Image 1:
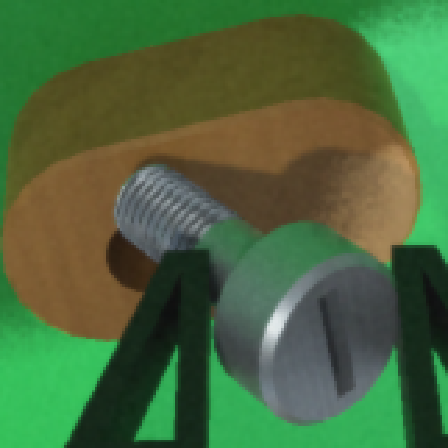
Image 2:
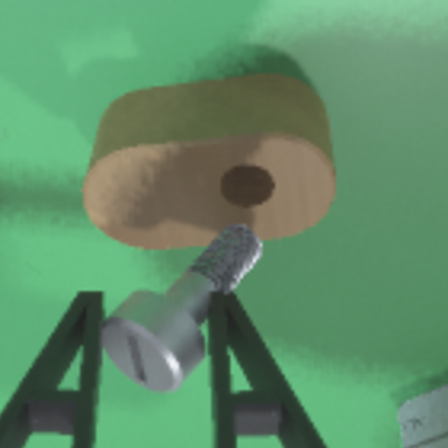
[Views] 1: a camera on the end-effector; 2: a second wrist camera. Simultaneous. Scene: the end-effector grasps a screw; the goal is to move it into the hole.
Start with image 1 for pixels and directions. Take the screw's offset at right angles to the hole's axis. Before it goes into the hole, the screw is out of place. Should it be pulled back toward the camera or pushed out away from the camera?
Pushed out

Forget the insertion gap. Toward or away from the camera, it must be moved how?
Away from the camera

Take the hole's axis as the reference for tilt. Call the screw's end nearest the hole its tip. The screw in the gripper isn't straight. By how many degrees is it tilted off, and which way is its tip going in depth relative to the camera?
4°, tip away from the camera

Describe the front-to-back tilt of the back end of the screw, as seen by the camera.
Leaning toward the camera

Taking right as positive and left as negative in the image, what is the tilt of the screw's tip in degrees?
-31°

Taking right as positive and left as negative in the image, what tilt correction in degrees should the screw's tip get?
31°
